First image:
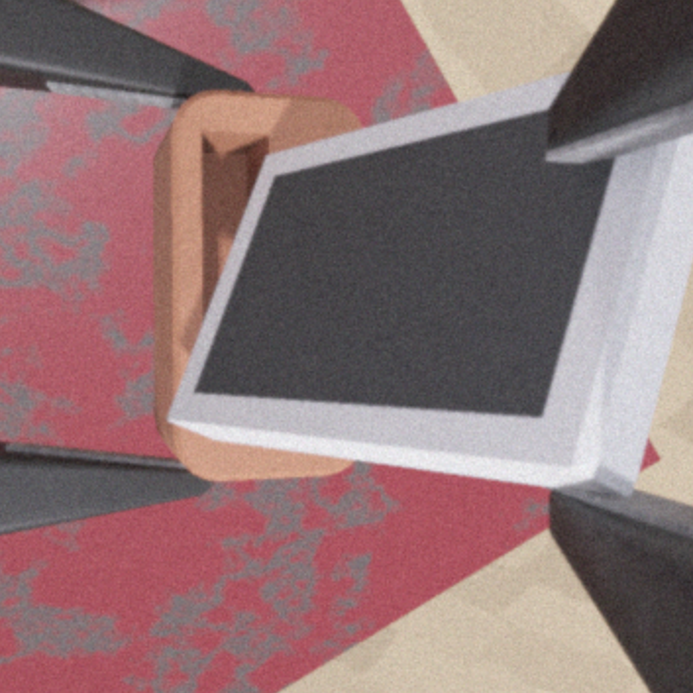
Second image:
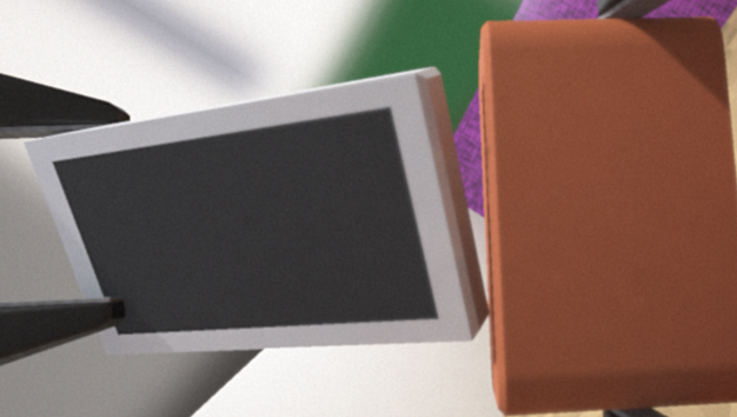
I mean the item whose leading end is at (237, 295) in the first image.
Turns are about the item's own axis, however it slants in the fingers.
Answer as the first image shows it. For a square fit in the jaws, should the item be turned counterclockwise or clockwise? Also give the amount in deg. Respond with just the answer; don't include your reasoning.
23.7 deg counterclockwise

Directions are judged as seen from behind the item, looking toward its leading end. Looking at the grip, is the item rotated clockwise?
Yes

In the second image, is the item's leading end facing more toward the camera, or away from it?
Toward
